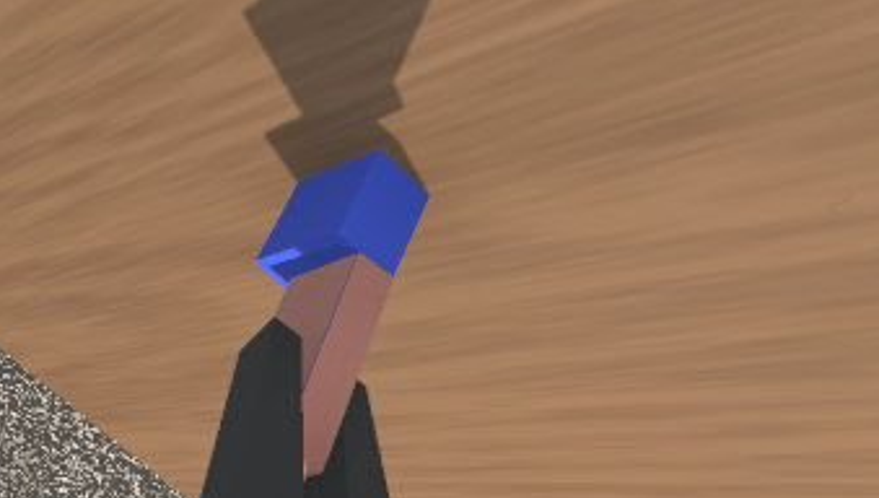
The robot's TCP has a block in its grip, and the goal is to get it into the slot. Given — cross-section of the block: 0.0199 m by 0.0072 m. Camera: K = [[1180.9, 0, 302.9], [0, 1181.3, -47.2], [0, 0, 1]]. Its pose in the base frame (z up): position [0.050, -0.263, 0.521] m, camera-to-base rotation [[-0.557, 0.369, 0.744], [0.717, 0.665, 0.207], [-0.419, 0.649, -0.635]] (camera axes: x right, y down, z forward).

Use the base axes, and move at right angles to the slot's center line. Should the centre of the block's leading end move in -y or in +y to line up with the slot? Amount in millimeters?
+y, 0.6 mm

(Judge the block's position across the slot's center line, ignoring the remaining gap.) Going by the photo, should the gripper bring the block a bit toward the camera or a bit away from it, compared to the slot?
A bit away from the camera, 8.4 mm.

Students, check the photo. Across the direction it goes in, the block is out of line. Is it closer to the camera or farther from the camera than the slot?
Closer

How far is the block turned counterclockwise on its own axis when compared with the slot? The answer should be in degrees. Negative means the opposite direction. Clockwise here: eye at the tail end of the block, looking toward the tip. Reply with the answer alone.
2

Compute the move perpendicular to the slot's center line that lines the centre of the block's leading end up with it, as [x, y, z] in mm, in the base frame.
[9.1, 0.6, 0.0]

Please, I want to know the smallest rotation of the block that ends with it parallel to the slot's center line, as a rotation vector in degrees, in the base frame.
[3, 1, 0]

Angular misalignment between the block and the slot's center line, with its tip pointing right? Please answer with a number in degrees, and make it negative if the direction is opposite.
-4

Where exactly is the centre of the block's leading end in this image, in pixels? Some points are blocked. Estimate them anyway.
[341, 275]

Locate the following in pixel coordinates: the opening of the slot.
[320, 271]

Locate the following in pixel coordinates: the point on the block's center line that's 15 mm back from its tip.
[307, 359]

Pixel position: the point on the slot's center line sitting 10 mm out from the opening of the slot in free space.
[295, 321]

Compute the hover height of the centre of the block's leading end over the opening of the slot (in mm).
3.2 mm

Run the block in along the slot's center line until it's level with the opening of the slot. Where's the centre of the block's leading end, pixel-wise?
[349, 259]

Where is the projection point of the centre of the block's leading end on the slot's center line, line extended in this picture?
[312, 287]

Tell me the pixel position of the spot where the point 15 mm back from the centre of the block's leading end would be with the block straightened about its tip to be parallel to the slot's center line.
[302, 356]
